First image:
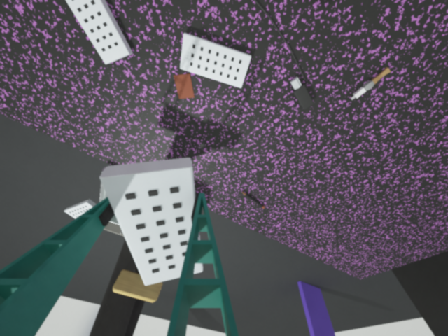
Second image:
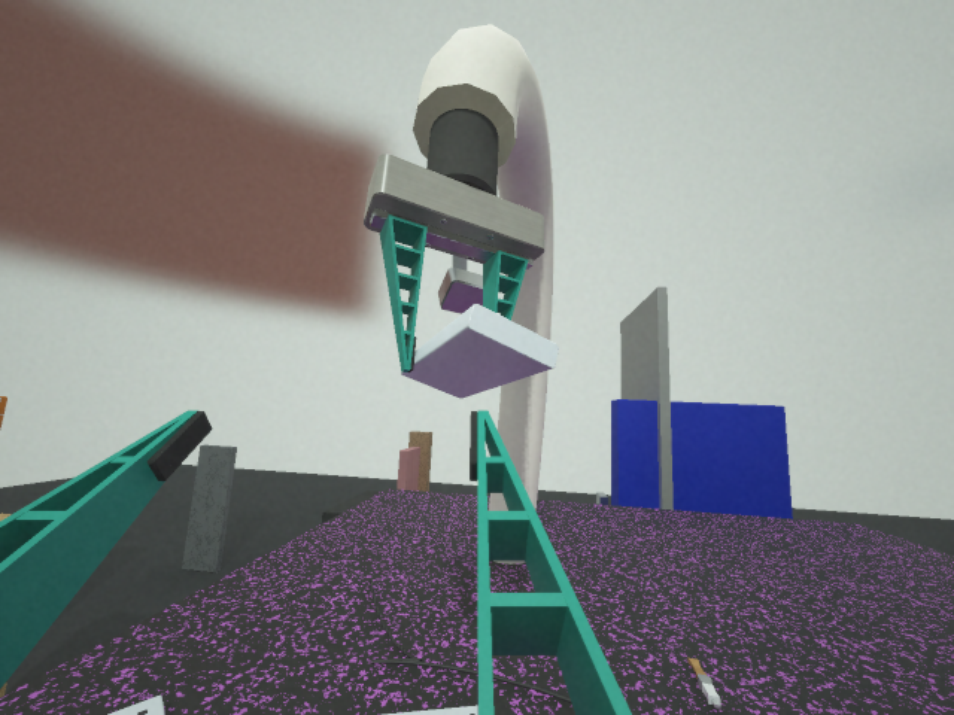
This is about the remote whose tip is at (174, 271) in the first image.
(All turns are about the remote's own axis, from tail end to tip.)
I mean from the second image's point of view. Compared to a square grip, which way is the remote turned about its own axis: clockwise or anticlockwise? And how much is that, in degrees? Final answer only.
Clockwise, 14°

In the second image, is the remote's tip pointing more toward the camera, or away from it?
Toward

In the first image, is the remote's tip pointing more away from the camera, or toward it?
Away

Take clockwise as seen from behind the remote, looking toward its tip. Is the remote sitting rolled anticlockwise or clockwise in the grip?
Anticlockwise
